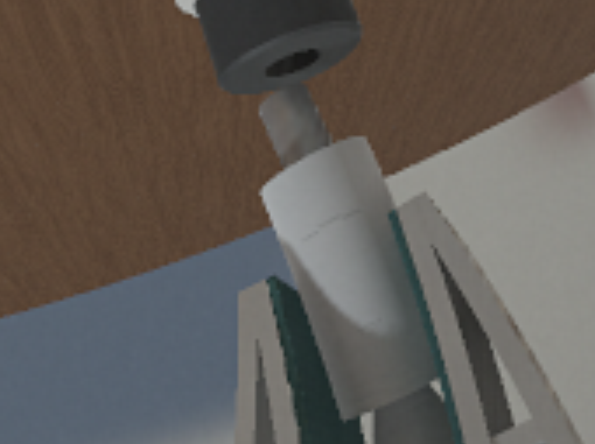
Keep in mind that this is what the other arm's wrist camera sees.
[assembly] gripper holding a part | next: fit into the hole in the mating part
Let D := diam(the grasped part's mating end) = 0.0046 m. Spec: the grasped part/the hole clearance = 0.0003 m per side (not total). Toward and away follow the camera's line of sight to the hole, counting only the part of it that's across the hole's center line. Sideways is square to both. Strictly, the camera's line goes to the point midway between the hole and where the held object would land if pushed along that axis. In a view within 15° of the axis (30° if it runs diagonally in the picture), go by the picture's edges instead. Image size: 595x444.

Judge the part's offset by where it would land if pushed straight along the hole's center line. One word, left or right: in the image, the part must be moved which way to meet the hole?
right
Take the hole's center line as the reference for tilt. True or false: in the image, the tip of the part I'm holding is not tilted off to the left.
False
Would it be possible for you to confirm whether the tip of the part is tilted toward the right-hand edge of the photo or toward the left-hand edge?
It is tilted toward the left-hand edge.
